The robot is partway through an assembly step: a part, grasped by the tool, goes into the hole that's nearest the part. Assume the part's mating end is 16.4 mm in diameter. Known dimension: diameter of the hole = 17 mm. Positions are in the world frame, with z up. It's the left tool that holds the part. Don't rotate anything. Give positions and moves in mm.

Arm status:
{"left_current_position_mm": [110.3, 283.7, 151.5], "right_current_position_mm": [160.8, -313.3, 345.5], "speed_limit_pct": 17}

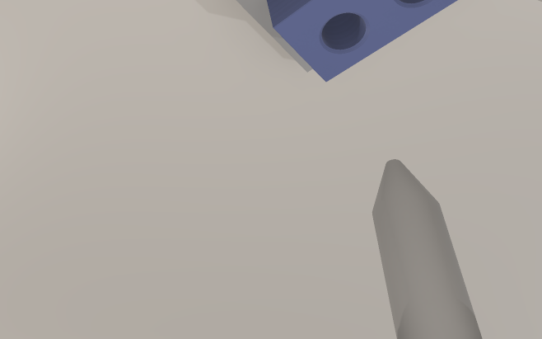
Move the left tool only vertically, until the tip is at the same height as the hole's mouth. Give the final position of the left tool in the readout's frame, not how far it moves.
[110.3, 283.7, 86.2]
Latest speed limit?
17%
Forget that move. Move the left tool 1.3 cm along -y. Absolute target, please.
[110.3, 270.7, 151.5]
